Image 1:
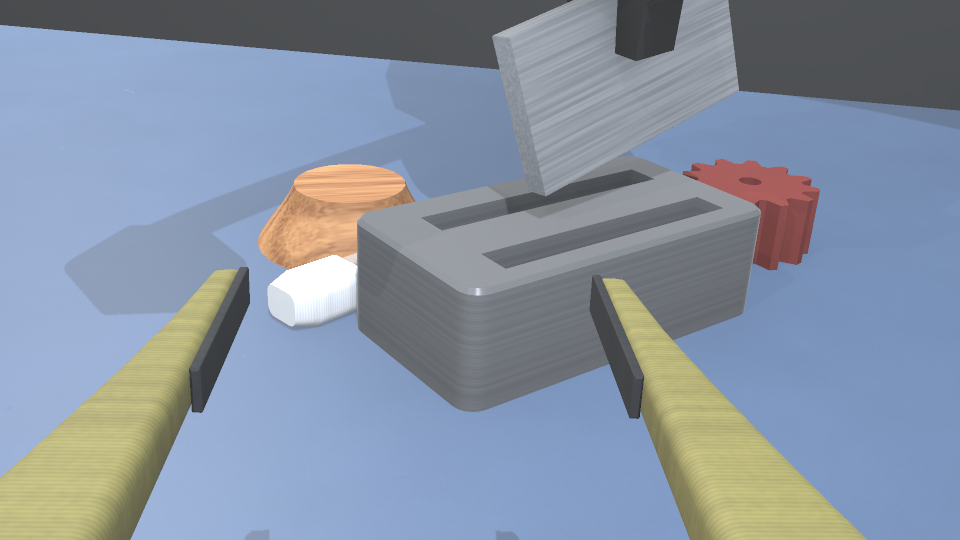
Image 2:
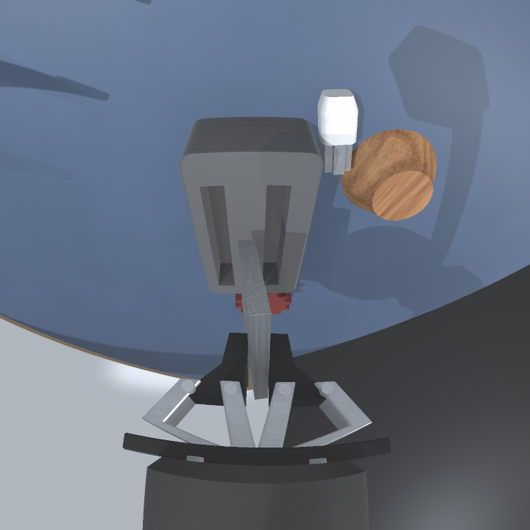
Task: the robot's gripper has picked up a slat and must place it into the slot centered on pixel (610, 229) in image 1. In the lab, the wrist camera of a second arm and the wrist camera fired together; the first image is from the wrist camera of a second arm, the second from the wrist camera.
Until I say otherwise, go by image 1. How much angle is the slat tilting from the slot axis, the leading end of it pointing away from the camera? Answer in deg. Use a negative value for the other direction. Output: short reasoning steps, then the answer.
If it were straight, the slat would be seen about 73° from end-on
It's seen about 68° from end-on
Its rear end leans 73 - 68 = 5° closer to the camera, so its leading end points farther from the camera
Answer: +5
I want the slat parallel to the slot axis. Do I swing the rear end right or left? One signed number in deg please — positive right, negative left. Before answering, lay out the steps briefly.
Leading end at (638, 138)
30 mm back along its center line: (618, 19)
If it were straight, that would be at (653, 14)
The difference has a component of 34.0 px left
At about 4.35 px/mm, that's 34.0 / 4.35 = 7.8 mm
Its rear end leans asin(7.8 / 30) = 15° that way, so its leading end points right
Answer: +15
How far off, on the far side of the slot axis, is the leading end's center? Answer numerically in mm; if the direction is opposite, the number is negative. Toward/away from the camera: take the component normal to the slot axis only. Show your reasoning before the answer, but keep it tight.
Image 1: leading end at (638, 138), slot at (610, 229)
Image 2: leading end at (248, 297), slot at (220, 246)
Let g be the gap along the axis, d the offset away from image 1's camera, and s the offset to the right in image 1
s ≈ 4.4 mm
In image 1 it looks 22.7 mm out along the axis: 0.92 g + 0.38 d = 22.7
In image 2 it looks 14.8 mm across the axis (right is positive): 0.8 d - 0.61 s = 14.8
Solving: g = 15.6 mm, d = 21.9 mm
Answer: +21.9
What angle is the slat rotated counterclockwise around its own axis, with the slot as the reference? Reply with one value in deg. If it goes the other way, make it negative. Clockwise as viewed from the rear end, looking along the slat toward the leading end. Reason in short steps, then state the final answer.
Across its leading end, its midline runs from (537, 194) to (729, 89)
Matched to the slot, that would run from (537, 194) to (729, 89)
So it's rolled about 0°
Answer: 0
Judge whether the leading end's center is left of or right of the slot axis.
right
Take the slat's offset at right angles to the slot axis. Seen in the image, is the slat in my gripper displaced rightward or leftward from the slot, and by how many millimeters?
Rightward, 4.4 mm
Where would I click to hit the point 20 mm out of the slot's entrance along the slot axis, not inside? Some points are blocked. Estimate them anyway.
(619, 147)
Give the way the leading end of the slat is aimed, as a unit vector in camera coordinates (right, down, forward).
[0.23, 0.86, 0.46]
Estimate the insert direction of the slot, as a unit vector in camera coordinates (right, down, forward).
[-0.05, 0.91, 0.42]
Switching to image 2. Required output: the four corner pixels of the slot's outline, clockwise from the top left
(199, 186), (224, 185), (234, 285), (218, 285)
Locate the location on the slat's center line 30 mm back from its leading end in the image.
(258, 351)
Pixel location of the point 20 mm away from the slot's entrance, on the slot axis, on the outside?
(217, 285)
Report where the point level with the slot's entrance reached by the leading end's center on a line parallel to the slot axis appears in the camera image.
(248, 269)
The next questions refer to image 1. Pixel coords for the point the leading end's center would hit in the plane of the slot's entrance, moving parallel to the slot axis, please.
(632, 198)
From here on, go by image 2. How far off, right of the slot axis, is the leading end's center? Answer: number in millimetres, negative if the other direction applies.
+13.6
